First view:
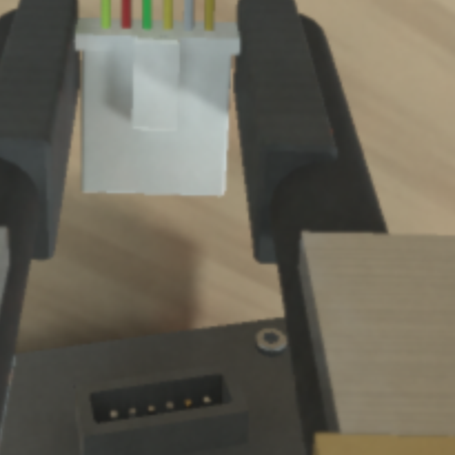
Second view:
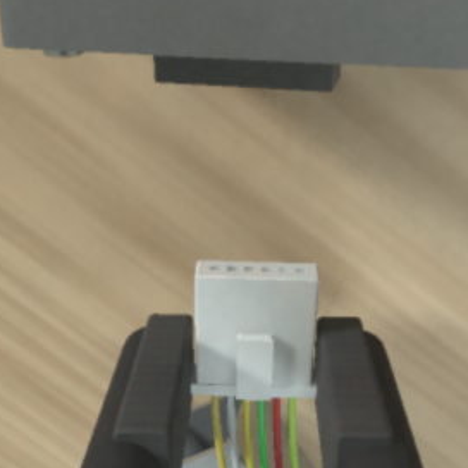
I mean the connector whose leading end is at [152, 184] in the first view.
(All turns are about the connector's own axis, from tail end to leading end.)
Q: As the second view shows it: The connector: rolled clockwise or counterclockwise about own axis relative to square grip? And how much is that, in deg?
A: 0 deg

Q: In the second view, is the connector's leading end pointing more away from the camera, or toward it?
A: Toward
